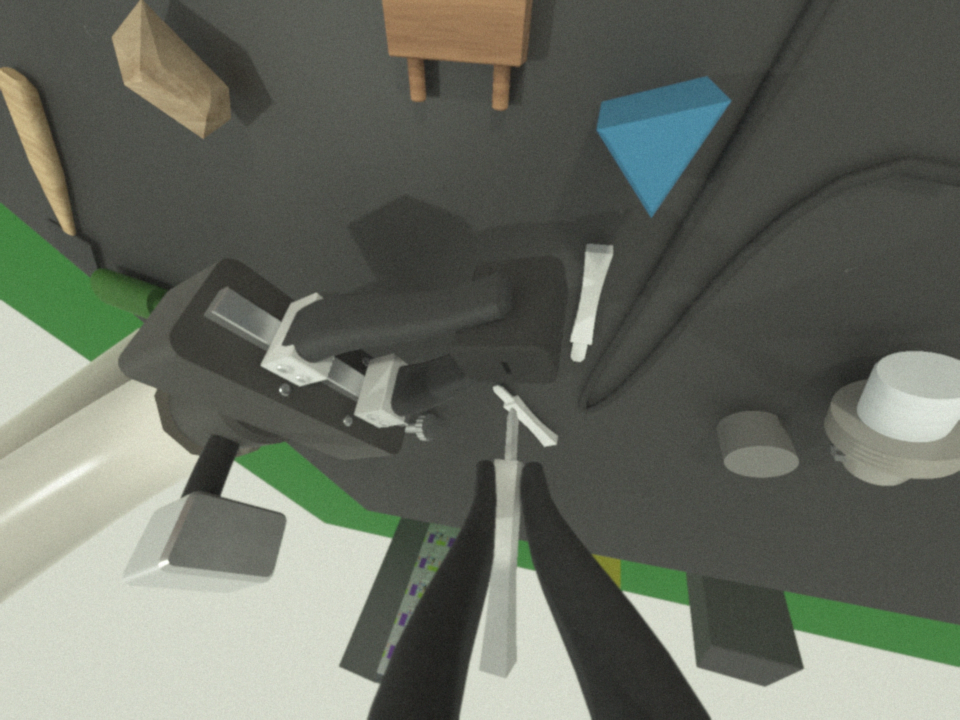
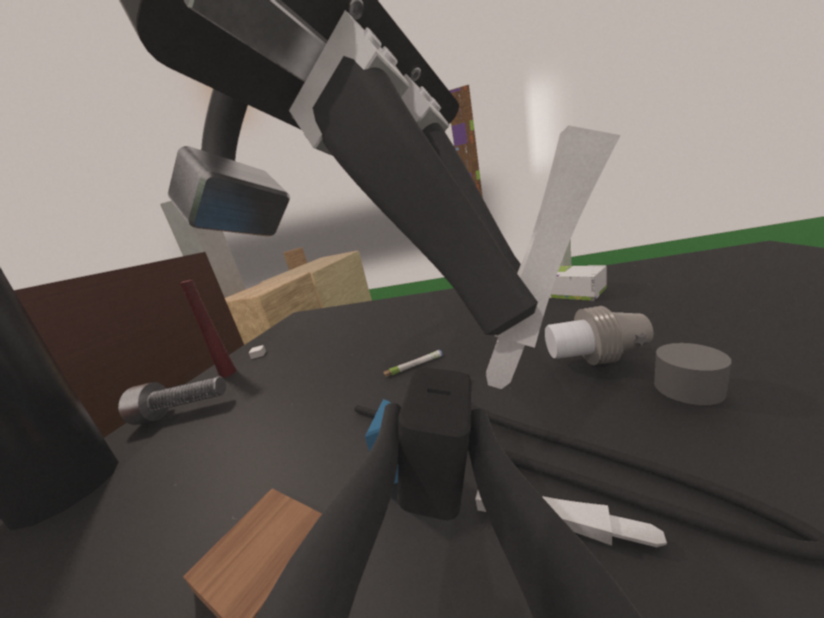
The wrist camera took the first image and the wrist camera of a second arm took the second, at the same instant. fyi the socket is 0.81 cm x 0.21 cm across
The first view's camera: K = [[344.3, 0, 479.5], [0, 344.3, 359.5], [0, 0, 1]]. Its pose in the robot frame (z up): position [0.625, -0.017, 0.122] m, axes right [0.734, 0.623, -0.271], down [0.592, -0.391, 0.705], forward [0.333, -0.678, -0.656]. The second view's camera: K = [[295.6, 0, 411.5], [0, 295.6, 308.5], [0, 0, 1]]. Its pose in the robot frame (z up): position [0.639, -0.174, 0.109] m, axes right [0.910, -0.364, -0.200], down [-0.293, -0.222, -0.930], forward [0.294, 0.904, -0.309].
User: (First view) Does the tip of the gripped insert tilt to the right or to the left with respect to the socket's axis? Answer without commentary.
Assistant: Left
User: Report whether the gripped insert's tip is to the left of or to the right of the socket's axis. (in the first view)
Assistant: Right
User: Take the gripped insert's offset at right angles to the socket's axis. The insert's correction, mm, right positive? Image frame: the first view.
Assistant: -5.1 mm
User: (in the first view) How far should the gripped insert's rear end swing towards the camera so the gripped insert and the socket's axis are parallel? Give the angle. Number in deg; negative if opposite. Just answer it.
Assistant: 8
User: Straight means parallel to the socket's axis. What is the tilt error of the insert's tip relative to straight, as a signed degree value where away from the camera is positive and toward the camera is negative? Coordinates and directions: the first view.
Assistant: -8°
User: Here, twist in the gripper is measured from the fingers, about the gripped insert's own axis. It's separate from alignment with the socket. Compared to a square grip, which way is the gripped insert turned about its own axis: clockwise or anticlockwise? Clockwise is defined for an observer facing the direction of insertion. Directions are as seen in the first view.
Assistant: Anticlockwise
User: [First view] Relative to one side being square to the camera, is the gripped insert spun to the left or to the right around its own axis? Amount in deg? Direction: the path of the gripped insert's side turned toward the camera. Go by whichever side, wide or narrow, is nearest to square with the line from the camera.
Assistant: Left, 16°
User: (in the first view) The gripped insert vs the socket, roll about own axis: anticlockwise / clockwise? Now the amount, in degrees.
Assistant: Clockwise, 1°
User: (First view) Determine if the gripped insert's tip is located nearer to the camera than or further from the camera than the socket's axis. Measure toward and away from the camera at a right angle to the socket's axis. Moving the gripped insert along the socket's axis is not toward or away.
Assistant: Further
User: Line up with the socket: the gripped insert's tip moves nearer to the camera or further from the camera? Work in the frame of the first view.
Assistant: Nearer
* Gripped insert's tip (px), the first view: (513, 409)
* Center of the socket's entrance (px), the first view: (506, 368)
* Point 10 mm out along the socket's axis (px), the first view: (500, 395)
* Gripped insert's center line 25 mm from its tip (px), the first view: (509, 482)
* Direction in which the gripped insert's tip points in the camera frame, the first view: [0.09, -0.93, 0.36]
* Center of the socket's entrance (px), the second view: (438, 391)
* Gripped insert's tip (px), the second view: (494, 386)
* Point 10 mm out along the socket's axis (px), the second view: (440, 367)
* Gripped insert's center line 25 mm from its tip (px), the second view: (520, 317)
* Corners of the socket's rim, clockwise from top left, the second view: (427, 388), (450, 391), (449, 395), (426, 392)
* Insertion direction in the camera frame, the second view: [-0.03, 0.93, 0.38]
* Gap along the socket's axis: 6.4 mm
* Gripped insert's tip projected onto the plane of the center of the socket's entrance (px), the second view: (492, 401)
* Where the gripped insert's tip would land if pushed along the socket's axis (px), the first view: (516, 393)
